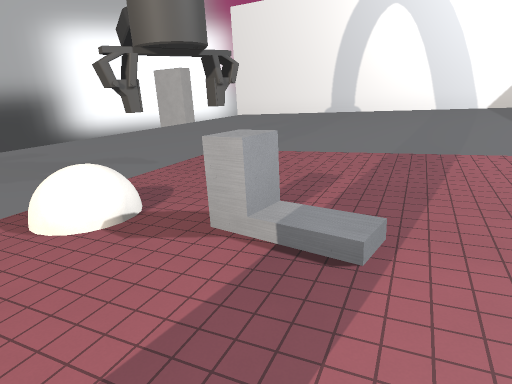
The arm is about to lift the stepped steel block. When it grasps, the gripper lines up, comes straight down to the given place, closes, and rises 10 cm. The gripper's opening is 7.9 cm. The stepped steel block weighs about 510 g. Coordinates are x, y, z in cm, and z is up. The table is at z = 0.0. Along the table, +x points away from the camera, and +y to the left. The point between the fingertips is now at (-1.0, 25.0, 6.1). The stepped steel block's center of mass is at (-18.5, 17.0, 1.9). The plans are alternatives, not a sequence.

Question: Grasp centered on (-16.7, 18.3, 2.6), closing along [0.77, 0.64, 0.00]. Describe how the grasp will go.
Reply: It's held firmly, and lifts cleanly.

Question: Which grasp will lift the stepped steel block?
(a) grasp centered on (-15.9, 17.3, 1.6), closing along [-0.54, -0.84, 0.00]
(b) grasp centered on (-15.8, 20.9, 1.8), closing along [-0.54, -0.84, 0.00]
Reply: (a)

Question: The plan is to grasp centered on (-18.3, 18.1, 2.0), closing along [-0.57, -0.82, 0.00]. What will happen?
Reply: It's held firmly, and lifts cleanly.

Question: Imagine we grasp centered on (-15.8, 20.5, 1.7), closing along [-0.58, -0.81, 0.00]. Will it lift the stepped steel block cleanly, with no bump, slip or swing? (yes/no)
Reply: no

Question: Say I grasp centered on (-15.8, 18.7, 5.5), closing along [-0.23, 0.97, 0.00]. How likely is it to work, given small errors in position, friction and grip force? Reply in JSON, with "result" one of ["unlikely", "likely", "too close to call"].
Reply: {"result": "unlikely"}

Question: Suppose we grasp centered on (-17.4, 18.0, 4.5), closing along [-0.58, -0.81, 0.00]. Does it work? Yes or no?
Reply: Yes

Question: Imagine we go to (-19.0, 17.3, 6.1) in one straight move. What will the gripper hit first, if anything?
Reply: Nothing

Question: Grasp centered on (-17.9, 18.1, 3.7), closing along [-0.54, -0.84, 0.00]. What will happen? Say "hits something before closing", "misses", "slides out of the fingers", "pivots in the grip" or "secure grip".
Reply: secure grip

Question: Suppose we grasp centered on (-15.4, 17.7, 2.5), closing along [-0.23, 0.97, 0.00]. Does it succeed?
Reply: No.

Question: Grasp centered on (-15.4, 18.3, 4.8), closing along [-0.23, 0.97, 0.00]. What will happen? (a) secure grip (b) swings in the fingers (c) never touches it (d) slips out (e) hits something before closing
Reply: d

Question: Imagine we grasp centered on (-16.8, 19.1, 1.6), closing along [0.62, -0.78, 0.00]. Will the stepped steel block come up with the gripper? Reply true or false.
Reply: true
